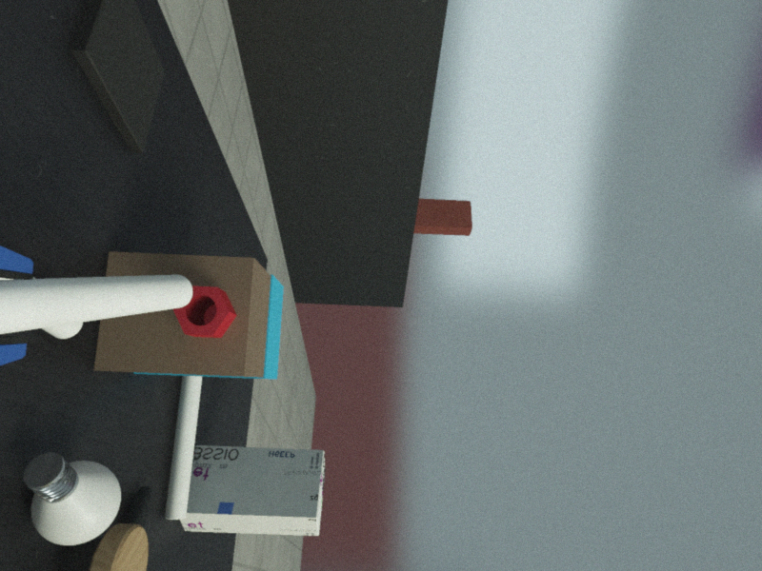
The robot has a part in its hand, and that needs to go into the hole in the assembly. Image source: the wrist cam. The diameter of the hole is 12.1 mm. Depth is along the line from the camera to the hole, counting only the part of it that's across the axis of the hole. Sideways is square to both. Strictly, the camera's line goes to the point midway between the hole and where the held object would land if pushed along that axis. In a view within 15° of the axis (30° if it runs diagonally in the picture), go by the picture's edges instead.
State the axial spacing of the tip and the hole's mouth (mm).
29.2

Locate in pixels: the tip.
(177, 291)

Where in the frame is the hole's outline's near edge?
(215, 316)

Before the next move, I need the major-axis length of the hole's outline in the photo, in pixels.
32

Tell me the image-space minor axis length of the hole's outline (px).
30

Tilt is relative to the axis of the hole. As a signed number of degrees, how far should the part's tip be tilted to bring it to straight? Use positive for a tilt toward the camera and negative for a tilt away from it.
-4°

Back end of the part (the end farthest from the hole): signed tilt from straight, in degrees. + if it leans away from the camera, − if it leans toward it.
4°

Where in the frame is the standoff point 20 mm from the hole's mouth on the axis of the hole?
(184, 303)

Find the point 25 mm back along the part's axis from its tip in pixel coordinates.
(133, 295)

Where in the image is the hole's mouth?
(201, 310)

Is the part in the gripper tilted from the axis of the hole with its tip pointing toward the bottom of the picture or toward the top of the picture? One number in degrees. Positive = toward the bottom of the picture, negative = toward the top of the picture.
-15

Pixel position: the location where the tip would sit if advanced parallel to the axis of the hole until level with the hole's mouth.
(202, 303)

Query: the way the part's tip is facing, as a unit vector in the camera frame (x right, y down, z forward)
[0.15, -0.03, 0.99]
